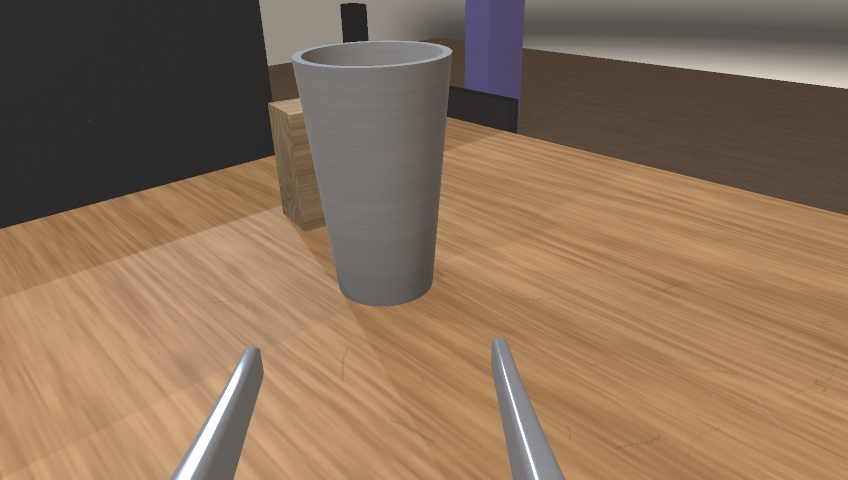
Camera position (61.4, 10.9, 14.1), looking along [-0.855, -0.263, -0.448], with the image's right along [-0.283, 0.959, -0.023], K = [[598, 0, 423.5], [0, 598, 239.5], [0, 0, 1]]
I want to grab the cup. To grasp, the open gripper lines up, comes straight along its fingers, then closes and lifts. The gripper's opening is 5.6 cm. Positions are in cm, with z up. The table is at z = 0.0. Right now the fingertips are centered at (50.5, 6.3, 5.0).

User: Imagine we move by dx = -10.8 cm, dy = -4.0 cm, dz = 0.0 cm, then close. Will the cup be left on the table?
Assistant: No
